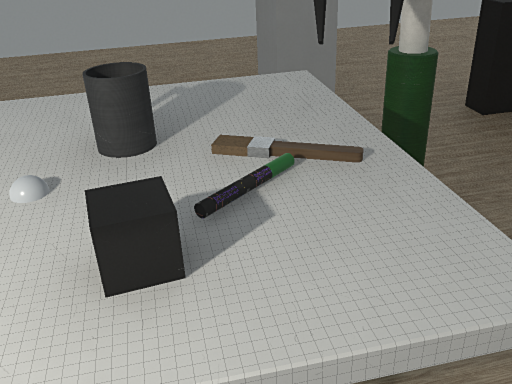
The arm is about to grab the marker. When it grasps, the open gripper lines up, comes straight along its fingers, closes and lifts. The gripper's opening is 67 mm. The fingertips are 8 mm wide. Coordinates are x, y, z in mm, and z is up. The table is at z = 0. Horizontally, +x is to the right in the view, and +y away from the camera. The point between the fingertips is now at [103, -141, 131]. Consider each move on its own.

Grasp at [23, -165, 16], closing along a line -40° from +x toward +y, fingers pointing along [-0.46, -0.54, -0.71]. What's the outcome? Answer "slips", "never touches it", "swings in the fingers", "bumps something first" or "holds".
slips

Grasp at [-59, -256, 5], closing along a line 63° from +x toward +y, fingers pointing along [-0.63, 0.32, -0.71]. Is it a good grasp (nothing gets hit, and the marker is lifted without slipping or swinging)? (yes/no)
no

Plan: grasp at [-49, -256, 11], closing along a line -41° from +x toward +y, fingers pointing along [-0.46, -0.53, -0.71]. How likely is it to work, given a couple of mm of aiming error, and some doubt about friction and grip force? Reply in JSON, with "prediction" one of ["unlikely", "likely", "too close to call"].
{"prediction": "likely"}

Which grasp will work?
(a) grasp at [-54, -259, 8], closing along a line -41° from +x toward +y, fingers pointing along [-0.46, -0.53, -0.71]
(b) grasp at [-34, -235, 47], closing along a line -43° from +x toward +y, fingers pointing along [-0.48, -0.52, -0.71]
(a)

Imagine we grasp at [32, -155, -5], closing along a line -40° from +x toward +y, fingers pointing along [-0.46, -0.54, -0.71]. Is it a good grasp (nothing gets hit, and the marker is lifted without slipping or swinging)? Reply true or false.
false
